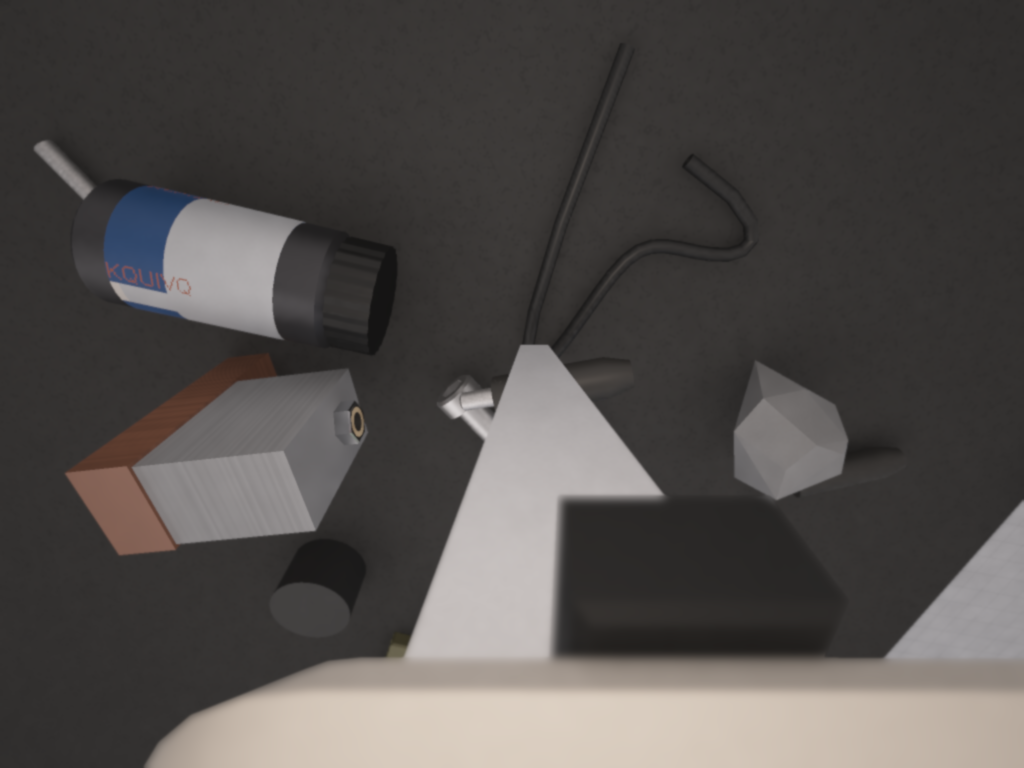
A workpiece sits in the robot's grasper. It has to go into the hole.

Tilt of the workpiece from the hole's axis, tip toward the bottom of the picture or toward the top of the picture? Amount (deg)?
Down, 3 degrees

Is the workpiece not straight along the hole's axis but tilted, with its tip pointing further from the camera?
Yes

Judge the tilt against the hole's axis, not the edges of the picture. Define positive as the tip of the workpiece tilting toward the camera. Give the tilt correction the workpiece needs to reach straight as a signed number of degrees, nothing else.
8

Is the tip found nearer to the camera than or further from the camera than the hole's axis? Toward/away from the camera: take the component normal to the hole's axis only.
Further
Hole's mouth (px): x=357, y=421
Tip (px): x=461, y=402
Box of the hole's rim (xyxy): [353, 411, 361, 431]
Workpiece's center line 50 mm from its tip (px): x=631, y=373
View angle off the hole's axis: 68 degrees
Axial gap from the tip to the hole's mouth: 0.0300 m
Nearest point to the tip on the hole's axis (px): x=459, y=410
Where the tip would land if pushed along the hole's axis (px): x=363, y=413
